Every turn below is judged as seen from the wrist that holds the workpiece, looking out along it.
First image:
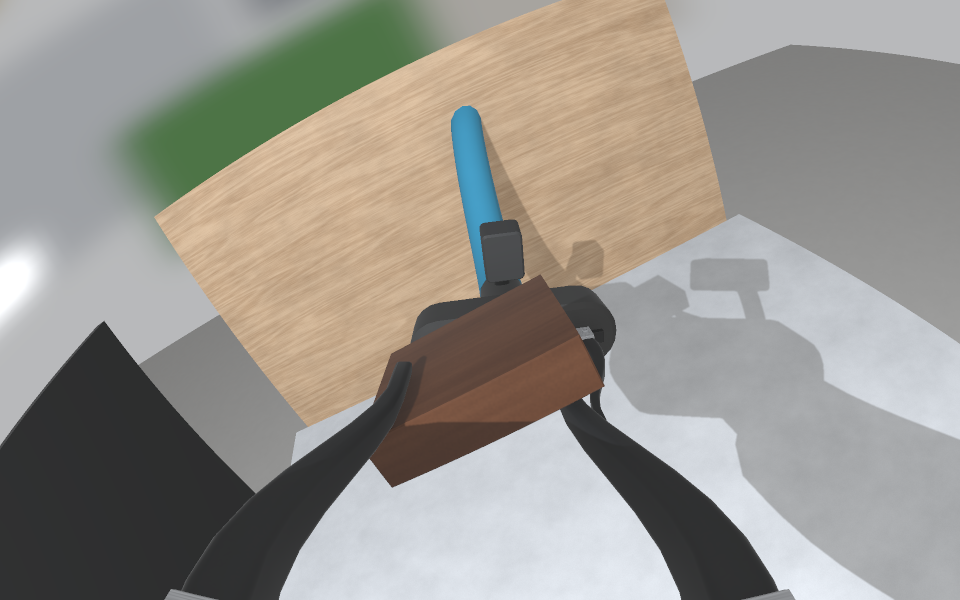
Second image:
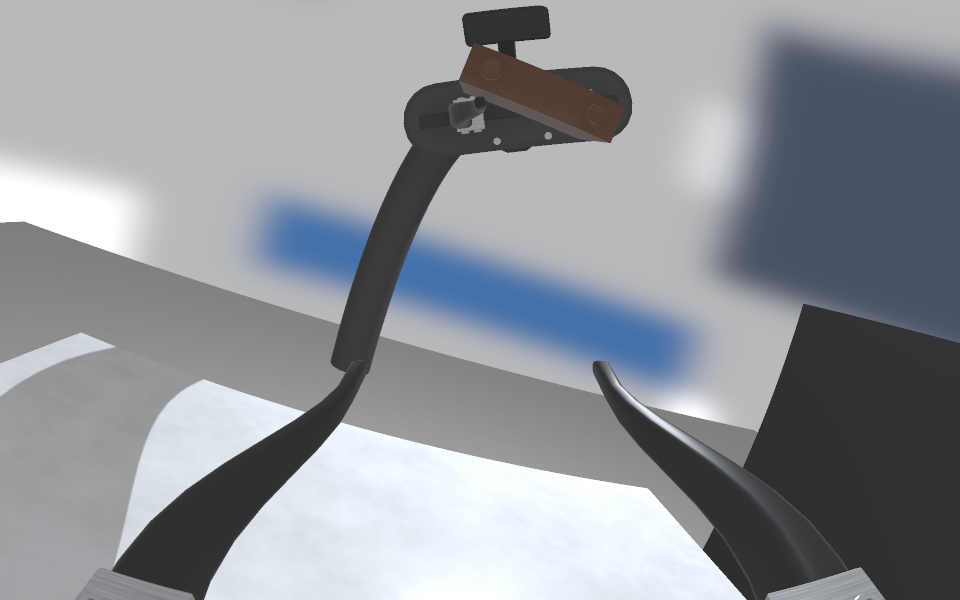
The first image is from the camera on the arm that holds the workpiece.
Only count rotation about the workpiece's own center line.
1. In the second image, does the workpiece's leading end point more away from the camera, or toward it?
Toward

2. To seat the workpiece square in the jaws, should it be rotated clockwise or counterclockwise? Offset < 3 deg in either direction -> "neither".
Clockwise

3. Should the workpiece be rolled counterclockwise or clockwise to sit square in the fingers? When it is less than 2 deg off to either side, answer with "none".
Clockwise
